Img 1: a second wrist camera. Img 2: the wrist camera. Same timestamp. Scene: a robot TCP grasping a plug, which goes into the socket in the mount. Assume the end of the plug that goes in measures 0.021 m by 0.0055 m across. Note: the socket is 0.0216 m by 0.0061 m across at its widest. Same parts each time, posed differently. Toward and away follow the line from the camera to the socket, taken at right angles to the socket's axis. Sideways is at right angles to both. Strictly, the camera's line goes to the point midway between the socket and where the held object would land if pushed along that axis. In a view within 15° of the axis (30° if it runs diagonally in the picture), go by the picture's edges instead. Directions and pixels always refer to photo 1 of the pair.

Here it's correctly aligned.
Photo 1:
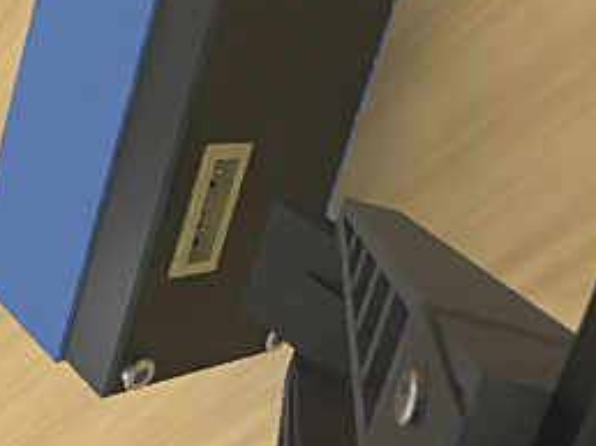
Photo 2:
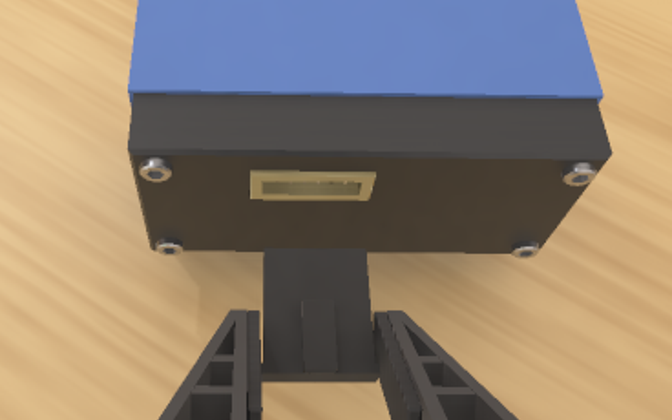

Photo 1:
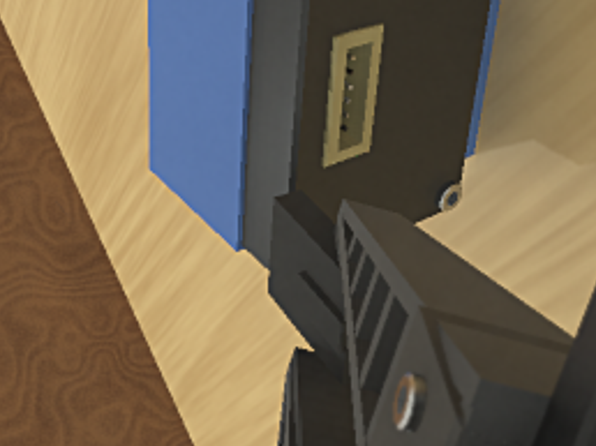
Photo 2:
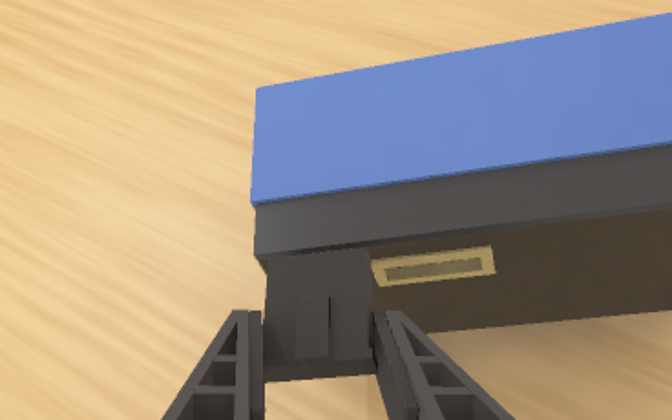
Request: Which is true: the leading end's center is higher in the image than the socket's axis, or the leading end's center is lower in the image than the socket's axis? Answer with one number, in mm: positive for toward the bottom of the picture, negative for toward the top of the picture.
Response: 28.6

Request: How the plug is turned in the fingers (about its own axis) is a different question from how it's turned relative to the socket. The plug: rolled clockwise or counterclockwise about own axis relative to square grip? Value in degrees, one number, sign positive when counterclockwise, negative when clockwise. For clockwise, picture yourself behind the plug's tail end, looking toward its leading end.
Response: 18
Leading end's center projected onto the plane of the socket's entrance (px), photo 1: (267, 227)
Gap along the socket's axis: 4.9 mm

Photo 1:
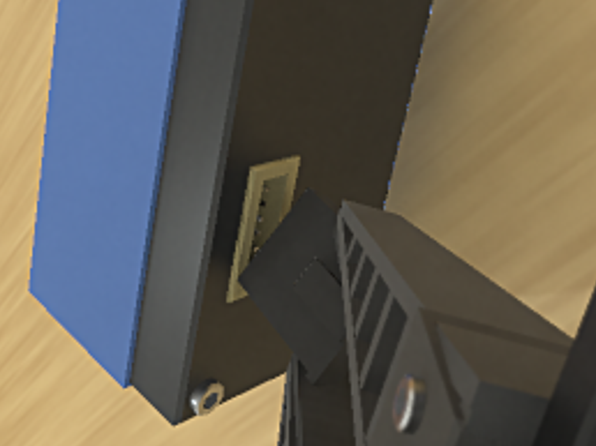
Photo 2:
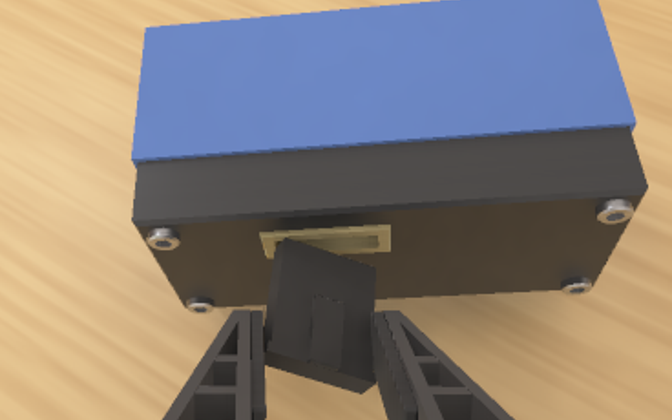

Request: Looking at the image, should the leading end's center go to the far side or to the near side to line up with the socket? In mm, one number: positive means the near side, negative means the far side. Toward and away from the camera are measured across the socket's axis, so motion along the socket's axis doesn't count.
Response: 1.7

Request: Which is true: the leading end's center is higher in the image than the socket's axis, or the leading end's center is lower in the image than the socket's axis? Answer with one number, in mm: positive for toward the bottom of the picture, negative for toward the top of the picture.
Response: -0.7

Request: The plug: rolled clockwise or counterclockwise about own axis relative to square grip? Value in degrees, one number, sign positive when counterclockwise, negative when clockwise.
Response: -21
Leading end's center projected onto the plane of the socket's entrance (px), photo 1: (272, 230)
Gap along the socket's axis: 2.1 mm

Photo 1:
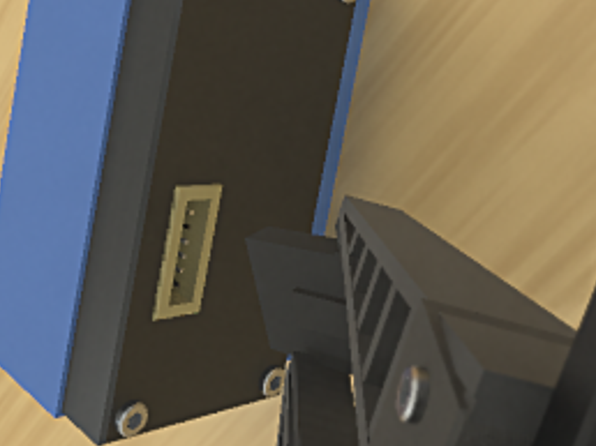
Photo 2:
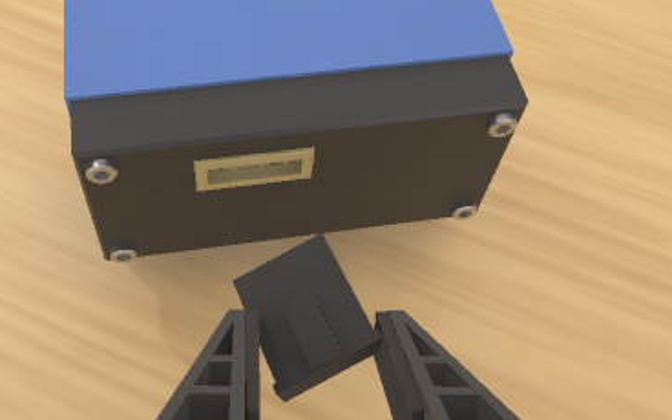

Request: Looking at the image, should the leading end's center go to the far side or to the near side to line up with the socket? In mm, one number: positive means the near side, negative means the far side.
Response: -1.2

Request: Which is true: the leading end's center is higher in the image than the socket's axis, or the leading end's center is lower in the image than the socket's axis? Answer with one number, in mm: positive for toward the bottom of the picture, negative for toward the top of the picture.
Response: -1.7

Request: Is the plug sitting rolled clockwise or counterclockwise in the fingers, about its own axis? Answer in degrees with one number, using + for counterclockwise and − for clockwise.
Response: 20
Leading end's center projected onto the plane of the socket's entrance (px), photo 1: (190, 242)
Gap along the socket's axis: 22.9 mm
